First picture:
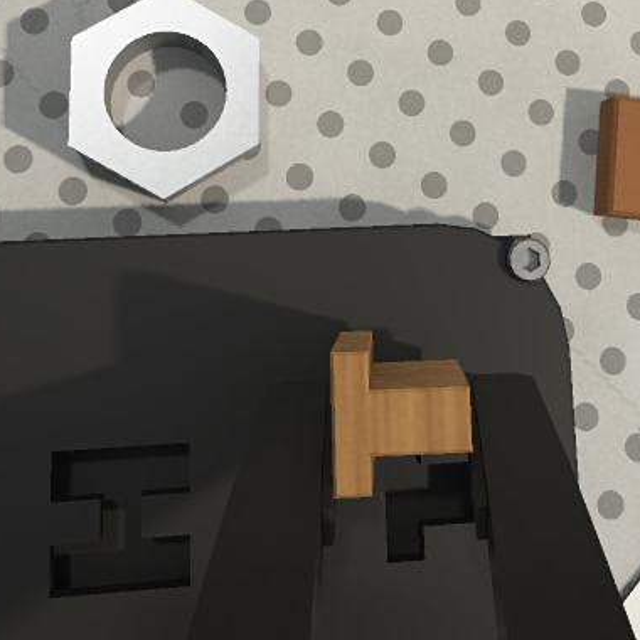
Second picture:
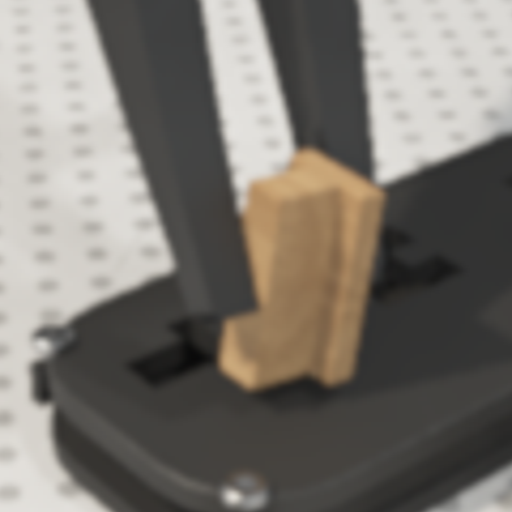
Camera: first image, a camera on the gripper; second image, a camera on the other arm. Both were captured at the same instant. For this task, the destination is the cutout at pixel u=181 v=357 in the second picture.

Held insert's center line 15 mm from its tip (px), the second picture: [291, 274]
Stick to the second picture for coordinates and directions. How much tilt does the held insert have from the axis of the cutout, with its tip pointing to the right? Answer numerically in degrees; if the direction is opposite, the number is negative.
-6
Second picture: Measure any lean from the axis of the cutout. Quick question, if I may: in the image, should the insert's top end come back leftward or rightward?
It should come back 6° leftward.
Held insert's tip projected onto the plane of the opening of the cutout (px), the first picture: [396, 386]
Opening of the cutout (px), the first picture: [444, 493]
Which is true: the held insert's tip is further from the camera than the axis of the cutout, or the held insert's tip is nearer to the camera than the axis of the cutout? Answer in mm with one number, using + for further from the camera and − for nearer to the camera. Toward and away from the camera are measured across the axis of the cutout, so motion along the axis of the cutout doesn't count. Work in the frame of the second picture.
-6.8
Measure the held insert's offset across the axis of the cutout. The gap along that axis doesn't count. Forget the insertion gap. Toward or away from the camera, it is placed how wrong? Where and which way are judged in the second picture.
Too much toward the camera
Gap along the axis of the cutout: 3.6 mm
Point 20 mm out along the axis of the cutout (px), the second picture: [183, 242]
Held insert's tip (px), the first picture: [400, 388]
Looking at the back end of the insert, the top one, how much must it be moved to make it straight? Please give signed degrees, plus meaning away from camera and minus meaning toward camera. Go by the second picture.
-6°
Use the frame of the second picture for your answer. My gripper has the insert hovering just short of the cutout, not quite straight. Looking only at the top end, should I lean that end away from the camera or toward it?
Toward the camera.
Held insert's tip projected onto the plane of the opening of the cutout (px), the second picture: [274, 388]
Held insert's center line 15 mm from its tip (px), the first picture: [400, 404]
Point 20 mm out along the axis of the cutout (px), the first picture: [475, 524]
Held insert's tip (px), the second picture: [276, 367]
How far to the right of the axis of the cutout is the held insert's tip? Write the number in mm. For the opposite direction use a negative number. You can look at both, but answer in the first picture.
-6.5
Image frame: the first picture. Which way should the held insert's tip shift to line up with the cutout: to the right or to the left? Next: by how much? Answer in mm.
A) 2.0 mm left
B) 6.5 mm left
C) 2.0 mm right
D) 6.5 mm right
D
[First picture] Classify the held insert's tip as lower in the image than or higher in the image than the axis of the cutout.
Higher
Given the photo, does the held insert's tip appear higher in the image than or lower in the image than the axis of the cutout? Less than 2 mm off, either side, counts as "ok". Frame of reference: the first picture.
Higher
